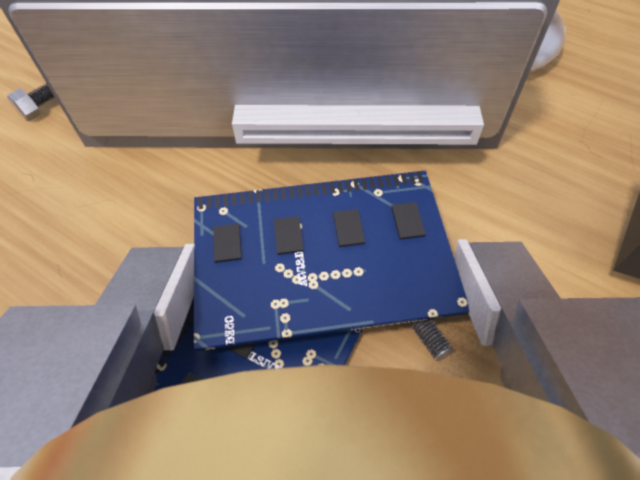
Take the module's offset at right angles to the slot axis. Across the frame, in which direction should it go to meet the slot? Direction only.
right

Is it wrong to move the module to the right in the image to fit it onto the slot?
No

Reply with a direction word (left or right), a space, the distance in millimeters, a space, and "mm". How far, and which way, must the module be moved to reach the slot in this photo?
right 11.3 mm

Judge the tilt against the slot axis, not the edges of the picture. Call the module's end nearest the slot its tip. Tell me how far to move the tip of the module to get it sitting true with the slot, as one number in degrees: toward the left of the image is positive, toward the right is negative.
-9°

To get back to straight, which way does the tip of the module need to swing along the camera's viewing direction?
Away from the camera

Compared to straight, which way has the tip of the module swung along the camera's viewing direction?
Toward the camera

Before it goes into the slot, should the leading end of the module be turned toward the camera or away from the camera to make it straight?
away

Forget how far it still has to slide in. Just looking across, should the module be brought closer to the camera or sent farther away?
closer

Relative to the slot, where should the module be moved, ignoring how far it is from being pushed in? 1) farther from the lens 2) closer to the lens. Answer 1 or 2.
2

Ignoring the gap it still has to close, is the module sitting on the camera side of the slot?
No
